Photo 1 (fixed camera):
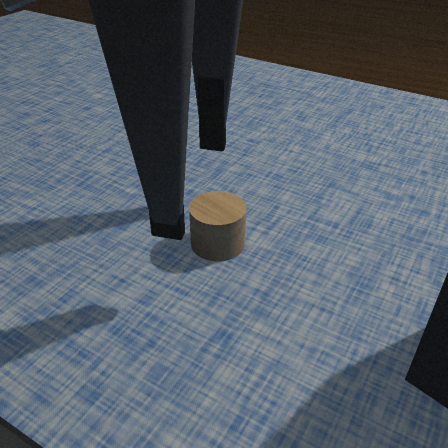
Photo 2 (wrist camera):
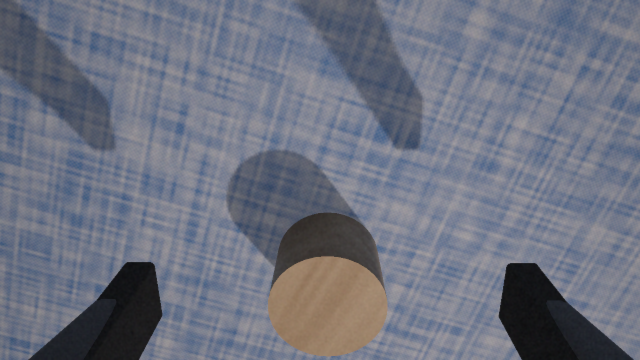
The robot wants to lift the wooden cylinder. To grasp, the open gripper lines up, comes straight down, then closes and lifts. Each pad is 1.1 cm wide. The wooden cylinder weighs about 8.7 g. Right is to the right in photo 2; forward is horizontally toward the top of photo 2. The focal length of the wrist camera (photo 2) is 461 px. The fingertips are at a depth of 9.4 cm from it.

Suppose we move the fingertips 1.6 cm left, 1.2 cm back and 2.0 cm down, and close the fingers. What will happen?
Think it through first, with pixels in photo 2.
Open fingertips: (129, 284) and (403, 285)
Their height above the table: 1.4 cm
Way in: clear.
The fingers overlap it by 0.9 cm from their tips.
Width at the pads: 2.7 cm
Once gripped, the pads press on it head-on.
Weight: about 8.7 g
Center of mass: (327, 280), 0.0 cm horizontally from the middle of where it's gripped
The pads can hold that.
Answer: It's held firmly, and lifts cleanly.

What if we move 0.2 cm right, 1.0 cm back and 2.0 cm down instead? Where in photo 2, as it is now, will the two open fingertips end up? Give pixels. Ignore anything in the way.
(200, 278) and (477, 279)

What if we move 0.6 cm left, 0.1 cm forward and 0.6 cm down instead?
(143, 268) and (466, 269)

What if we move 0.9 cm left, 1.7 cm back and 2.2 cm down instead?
(163, 296) and (429, 297)
